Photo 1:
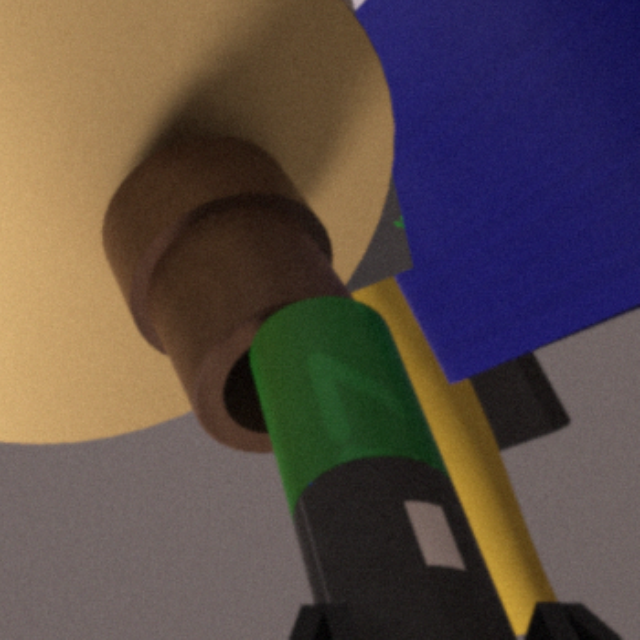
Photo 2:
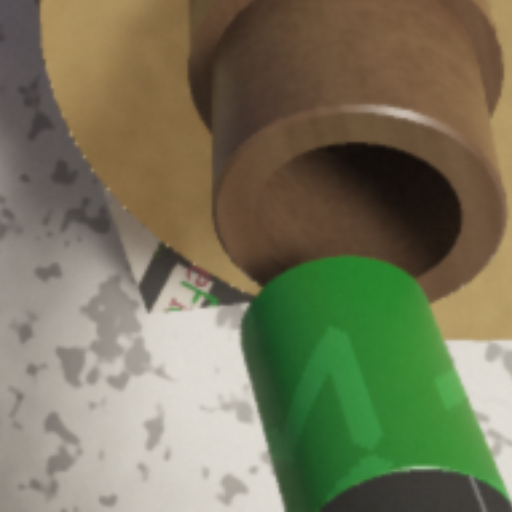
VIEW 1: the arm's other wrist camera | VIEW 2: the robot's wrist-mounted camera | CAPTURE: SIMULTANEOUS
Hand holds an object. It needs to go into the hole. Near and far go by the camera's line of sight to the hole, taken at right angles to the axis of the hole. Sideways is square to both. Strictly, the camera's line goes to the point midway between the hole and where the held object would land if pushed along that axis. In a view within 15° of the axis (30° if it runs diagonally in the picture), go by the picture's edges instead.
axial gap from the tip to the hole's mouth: 3.5 mm
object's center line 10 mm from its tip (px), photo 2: x=368, y=428
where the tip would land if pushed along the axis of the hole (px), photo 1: x=305, y=323
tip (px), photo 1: x=319, y=346
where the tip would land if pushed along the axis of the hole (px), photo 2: x=330, y=289
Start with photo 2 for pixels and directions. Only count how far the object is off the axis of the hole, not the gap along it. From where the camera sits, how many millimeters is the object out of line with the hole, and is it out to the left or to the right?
2.4 mm, to the left
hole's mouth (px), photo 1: x=289, y=380
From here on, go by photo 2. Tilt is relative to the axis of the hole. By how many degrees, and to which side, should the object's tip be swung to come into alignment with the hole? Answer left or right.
10.7 degrees, right
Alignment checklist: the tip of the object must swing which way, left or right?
right
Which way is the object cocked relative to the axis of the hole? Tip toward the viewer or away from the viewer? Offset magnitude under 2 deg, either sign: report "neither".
neither
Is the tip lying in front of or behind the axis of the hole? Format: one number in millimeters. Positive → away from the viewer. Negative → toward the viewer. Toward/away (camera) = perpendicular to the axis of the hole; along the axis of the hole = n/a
7.4
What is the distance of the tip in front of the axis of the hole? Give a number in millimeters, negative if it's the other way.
-7.4
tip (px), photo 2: x=333, y=324
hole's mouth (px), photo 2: x=357, y=218
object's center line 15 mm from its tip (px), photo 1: x=360, y=469
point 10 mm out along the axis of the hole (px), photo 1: x=330, y=452
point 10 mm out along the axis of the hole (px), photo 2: x=367, y=320
